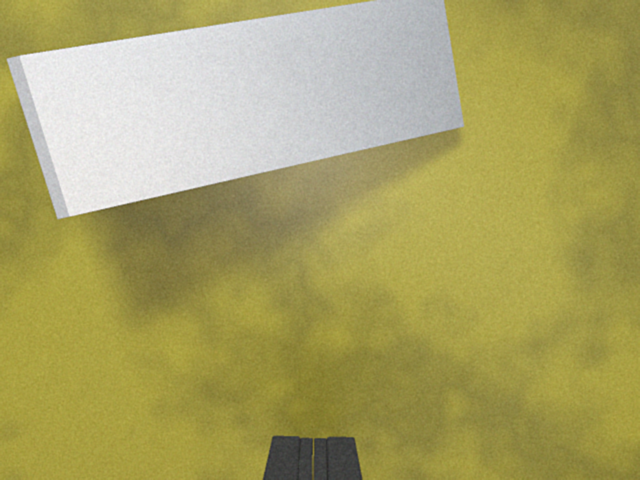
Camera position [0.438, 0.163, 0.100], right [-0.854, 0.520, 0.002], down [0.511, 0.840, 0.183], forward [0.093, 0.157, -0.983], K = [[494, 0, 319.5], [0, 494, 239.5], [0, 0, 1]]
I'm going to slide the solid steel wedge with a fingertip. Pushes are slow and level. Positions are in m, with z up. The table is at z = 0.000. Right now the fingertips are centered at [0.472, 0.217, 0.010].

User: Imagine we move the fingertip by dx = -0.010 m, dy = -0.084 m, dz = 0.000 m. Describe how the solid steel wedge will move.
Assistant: It slides, and turns clockwise by about 40° (seen from above).

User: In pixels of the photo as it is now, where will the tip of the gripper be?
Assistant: [111, 64]
